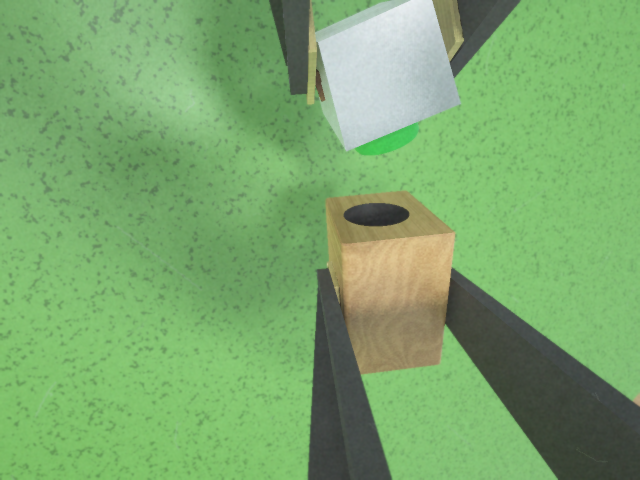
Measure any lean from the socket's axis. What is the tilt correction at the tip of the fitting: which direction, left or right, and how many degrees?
Left, 15°
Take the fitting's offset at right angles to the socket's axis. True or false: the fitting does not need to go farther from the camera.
False
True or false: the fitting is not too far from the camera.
True
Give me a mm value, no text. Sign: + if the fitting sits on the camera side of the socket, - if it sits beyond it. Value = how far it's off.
2.8
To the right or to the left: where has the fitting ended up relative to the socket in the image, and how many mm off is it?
To the right, 3.4 mm
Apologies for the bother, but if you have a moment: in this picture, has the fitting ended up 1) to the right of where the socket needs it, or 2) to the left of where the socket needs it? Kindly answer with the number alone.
1
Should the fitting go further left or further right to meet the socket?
left
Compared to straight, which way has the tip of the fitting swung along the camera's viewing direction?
Away from the camera
